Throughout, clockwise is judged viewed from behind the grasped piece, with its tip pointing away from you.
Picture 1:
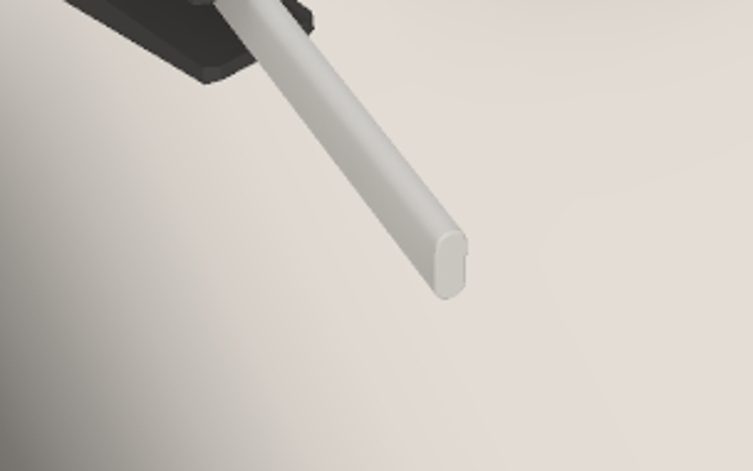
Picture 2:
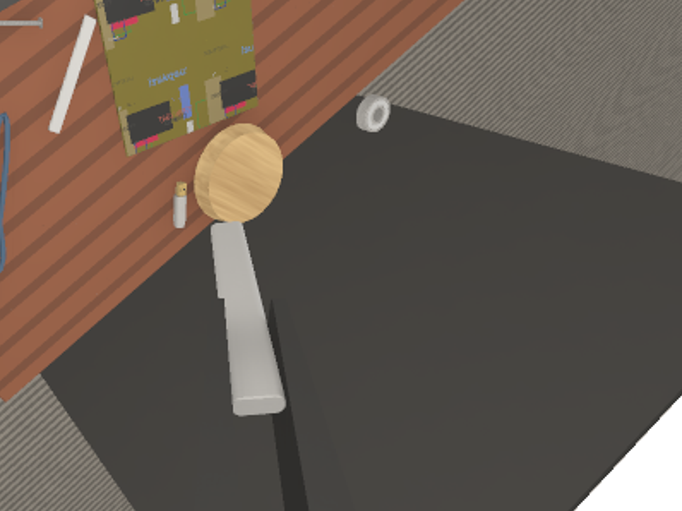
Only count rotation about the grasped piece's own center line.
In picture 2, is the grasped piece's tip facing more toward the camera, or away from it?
Away
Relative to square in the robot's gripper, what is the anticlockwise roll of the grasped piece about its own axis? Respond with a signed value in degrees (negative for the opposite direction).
+6
